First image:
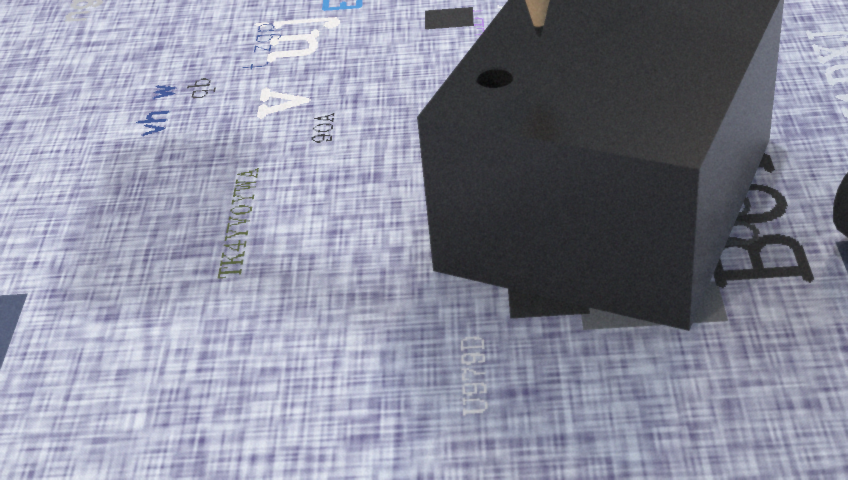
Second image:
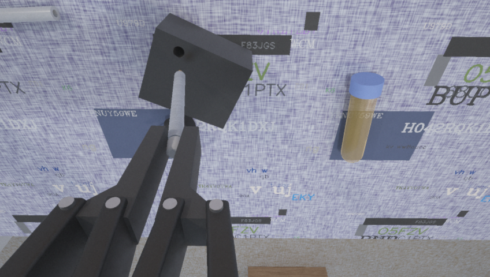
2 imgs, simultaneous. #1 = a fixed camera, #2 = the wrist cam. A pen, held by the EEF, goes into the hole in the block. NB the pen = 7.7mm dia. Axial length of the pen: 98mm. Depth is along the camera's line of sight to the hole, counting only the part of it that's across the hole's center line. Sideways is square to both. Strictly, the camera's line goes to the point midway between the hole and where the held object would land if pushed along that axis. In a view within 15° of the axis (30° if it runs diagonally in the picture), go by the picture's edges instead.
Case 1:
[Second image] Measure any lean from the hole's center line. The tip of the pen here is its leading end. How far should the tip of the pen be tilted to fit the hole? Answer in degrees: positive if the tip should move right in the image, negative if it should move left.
+7.9°
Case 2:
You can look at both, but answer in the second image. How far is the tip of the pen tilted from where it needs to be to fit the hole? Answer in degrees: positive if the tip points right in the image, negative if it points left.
-7.9°
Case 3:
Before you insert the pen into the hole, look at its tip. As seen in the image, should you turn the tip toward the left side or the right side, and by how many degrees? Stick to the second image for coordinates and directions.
The right side, 7.9 degrees
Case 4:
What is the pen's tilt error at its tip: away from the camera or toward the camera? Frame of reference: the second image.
The tip is off by 5.6° away from the camera.
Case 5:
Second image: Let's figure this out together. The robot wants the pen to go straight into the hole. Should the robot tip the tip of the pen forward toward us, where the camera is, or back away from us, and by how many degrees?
Forward toward us, 5.6 degrees.
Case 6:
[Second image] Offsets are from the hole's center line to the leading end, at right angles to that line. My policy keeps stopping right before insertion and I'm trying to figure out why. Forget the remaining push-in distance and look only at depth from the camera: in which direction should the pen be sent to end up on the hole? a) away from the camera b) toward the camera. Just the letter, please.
b
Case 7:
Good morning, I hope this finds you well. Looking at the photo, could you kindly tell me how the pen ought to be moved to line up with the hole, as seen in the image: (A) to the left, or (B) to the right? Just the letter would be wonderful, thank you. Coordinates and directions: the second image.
A
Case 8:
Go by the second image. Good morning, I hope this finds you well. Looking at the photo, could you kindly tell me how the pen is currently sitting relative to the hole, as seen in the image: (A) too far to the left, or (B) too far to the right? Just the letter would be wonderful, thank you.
B
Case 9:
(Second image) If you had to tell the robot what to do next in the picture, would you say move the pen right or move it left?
I'd say move it left.
